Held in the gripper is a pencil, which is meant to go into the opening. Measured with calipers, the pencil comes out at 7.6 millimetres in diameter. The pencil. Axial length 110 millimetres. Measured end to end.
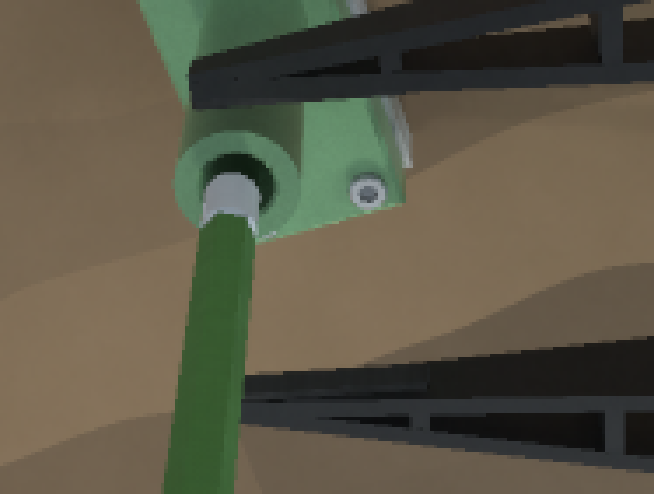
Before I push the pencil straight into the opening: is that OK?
Yes. It's lined up and straight, so guide it straight in.
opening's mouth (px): (237, 187)
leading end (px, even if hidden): (232, 193)
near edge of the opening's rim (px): (241, 155)
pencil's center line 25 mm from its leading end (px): (221, 293)
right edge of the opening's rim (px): (273, 191)
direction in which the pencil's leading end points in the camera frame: [-0.01, -0.56, 0.83]
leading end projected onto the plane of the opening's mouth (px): (233, 187)
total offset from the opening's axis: 0.5 mm
